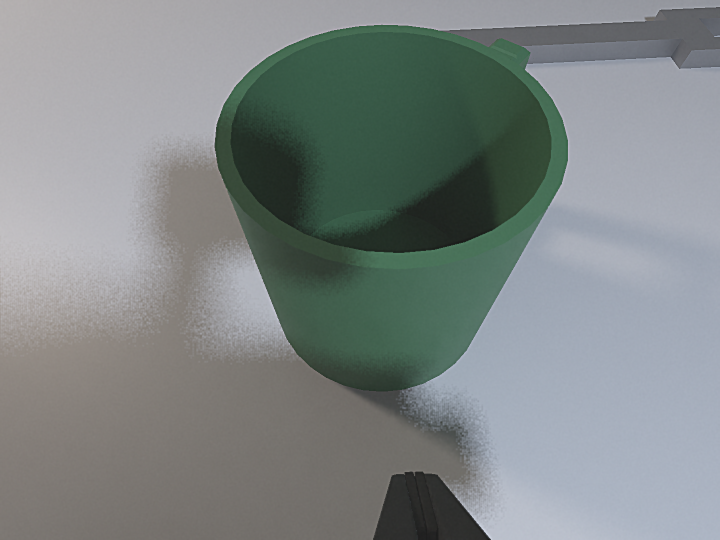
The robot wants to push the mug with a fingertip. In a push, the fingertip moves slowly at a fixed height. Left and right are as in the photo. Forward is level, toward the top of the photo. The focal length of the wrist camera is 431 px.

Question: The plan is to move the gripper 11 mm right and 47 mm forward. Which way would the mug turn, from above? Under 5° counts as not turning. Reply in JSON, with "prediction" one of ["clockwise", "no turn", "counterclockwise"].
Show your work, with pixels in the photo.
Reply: The push goes from [413, 486] to [443, 300].
In the photo, it goes mostly up.
The center of mass is at [393, 227]. Projected to the push's height, it's at [394, 216].
The push's line passes right of the center of mass.
Pushing up, right of the center of mass, turns it counterclockwise.
Answer: {"prediction": "counterclockwise"}

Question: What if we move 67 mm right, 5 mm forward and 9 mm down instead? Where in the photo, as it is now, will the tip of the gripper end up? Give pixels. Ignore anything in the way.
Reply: [681, 467]

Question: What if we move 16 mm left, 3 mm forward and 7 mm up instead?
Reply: [339, 468]

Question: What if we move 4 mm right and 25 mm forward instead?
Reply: [424, 377]

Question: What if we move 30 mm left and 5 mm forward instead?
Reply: [282, 461]

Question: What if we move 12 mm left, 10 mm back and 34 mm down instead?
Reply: [361, 534]

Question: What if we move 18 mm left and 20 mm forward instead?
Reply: [336, 394]
